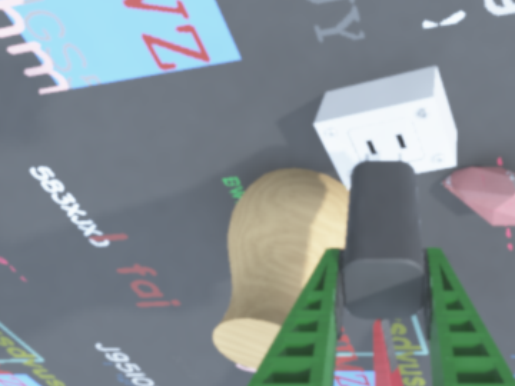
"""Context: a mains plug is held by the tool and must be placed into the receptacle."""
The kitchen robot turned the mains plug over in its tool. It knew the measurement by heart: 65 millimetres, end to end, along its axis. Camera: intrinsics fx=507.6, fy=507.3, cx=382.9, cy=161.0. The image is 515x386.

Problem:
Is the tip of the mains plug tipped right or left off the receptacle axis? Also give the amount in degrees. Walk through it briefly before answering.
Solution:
Tip at (383, 159)
50 mm back along its center line: (383, 253)
If it were straight, that would be at (365, 260)
The difference has a component of 16.7 px right
At about 3.22 px/mm, that's 16.7 / 3.22 = 5.2 mm
Its back end leans asin(5.2 / 50) = 6° that way, so its tip points left
=> 6 degrees left
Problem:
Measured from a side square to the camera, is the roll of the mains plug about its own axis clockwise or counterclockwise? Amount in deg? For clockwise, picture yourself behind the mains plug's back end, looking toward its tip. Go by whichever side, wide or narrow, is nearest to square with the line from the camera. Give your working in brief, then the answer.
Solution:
Across its tip, its midline runs from (365, 159) to (401, 159)
Square to the camera, that would run from (365, 159) to (401, 159)
So it's rolled about 0°
=> 0 degrees
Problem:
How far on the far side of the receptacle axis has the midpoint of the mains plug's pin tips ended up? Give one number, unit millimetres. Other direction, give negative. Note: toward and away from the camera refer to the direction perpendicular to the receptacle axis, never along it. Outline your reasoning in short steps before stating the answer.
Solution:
Tip at (383, 159), receptacle at (386, 144)
Gap along the axis ≈ 9.4 mm
Pushed straight in, it lands at (386, 144)
Its miss has a component of 0.1 px toward the camera
Scale that way ≈ 1.95 px/mm
Offset = 0.1 / 1.95 = 0.1 mm
=> -0.1
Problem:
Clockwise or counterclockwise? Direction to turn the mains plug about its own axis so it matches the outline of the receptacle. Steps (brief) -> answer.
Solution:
Across its tip, its midline runs from (365, 159) to (401, 159)
Matched to the receptacle, that would run from (366, 164) to (400, 154)
So it's rolled about 19° clockwise
=> Counterclockwise
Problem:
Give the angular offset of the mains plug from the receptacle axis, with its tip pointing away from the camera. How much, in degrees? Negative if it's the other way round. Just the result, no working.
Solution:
5
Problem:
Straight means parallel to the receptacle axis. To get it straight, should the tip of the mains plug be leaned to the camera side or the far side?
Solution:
Lean it 5° to the camera side.
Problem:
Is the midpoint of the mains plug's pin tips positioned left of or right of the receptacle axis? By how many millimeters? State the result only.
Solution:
0.0 mm
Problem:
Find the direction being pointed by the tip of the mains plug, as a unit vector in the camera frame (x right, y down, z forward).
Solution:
[0.00, -0.58, 0.81]
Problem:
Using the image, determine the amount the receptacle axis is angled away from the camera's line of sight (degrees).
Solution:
38
